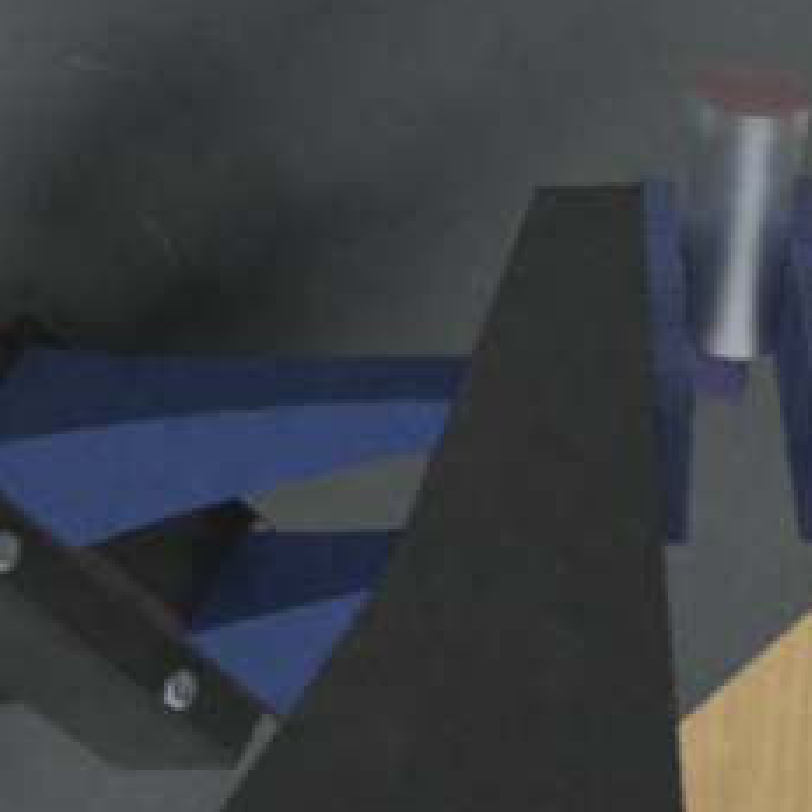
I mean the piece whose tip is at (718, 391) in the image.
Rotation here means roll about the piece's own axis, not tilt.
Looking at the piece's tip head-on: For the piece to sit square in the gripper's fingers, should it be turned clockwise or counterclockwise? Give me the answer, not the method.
Clockwise
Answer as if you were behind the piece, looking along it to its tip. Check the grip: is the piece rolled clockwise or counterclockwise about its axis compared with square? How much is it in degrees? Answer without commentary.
Clockwise, 17°
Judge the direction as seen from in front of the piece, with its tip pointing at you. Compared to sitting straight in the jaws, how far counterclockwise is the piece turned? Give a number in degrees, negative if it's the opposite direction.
+17
